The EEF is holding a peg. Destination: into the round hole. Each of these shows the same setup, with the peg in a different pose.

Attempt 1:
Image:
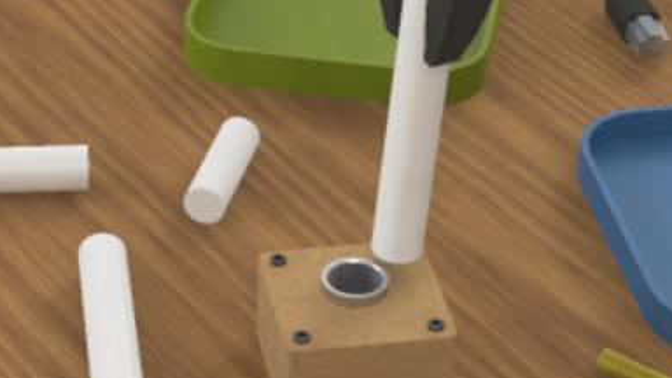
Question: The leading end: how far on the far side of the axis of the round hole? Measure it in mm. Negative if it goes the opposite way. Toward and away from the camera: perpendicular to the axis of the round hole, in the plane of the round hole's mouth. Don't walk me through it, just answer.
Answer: 13.5
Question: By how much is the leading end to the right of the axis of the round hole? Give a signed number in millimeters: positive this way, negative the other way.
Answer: 11.8
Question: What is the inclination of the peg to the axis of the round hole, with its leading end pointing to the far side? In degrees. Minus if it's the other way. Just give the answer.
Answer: -1
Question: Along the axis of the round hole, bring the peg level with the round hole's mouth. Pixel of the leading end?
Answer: [396, 253]

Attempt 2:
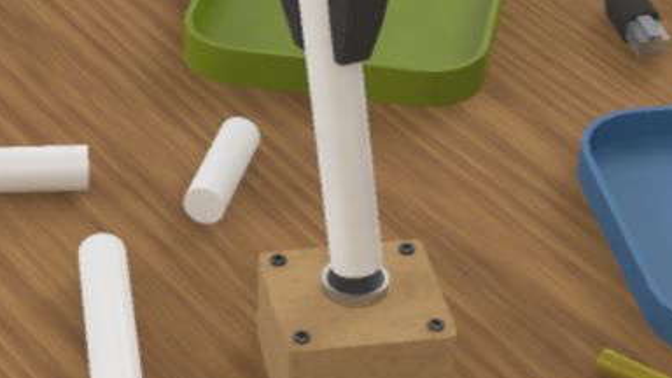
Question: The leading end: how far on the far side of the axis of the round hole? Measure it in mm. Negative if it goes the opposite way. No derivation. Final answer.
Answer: 1.6
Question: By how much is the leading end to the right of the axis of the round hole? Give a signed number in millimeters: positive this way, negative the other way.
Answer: 0.4
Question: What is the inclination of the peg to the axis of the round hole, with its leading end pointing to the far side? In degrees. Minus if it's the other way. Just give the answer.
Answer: -4
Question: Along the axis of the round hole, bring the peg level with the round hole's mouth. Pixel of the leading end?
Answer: [356, 274]

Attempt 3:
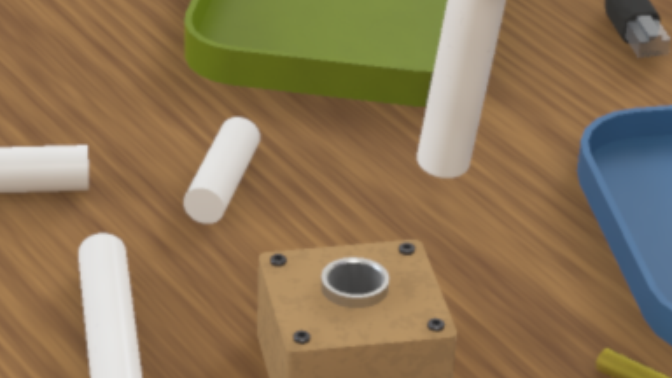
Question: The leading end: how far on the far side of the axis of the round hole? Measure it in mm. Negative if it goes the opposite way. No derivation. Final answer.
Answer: 6.0
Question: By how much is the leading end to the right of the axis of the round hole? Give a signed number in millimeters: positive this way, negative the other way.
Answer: 23.4
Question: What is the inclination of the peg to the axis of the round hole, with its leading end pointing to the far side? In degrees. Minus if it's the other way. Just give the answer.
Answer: 9
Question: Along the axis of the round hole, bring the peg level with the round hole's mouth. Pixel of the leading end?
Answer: [434, 270]

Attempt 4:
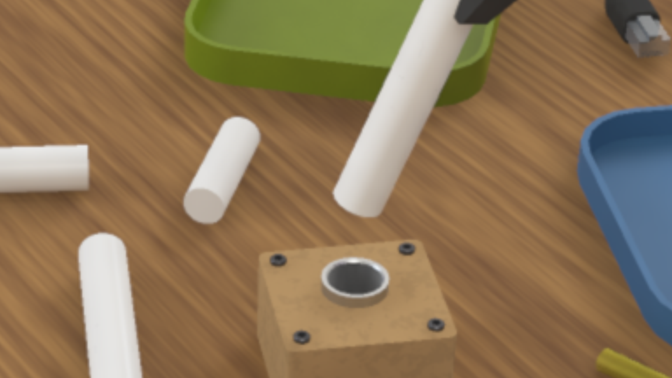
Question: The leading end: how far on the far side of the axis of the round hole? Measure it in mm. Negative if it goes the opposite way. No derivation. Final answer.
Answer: 4.9
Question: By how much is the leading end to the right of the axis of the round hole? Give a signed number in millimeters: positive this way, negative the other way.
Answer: -0.4
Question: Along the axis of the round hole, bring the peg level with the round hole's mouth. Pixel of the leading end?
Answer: [354, 267]

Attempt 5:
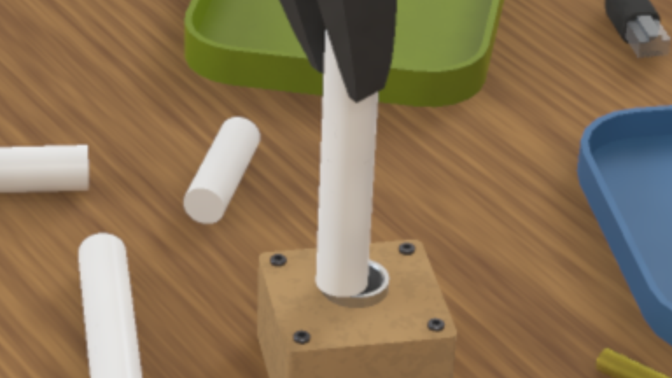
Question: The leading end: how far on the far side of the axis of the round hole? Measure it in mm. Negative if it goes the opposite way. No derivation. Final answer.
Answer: -2.6
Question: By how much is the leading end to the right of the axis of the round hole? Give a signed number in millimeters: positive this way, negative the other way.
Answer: -3.9
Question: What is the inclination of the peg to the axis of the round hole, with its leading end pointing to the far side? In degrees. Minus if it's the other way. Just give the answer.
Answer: 0
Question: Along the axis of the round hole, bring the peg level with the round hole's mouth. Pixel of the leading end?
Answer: [341, 281]

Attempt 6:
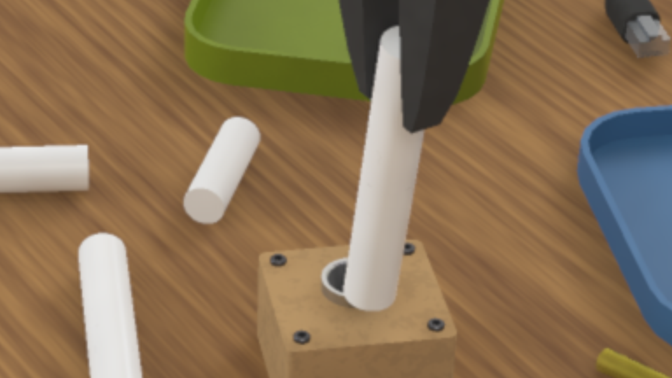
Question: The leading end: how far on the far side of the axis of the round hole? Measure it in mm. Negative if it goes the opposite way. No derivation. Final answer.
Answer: -13.8
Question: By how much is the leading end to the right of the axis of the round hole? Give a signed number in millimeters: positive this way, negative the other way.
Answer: 4.5
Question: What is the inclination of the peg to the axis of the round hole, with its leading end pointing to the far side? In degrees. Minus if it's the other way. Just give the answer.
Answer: 7
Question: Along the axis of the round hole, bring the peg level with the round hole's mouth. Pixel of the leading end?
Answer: [368, 305]

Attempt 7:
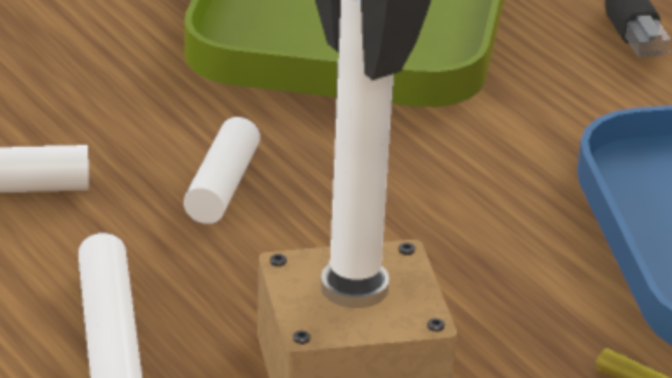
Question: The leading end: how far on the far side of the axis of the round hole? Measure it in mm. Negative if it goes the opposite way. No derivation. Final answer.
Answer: 0.0
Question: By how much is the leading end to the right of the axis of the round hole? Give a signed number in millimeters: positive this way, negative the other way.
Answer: 0.0
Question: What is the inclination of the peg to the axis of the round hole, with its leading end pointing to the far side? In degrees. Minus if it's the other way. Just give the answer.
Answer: 0
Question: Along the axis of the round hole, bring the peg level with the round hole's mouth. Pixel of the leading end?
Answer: [355, 277]

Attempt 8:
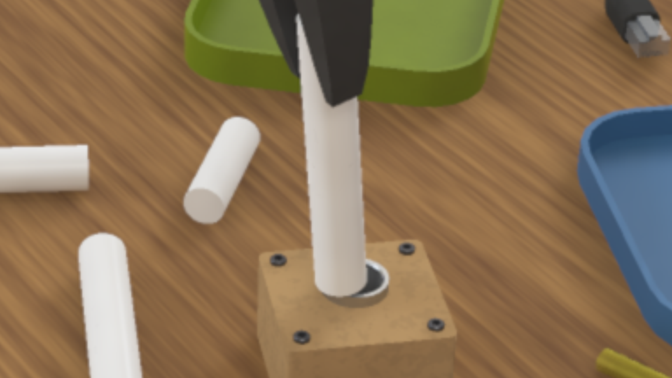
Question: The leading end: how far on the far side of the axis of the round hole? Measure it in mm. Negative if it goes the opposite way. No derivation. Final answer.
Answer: -3.0
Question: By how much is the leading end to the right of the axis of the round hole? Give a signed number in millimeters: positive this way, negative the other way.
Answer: -4.2
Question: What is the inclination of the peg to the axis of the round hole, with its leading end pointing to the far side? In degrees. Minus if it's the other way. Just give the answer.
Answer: 3
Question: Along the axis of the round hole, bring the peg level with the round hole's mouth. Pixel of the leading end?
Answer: [340, 282]
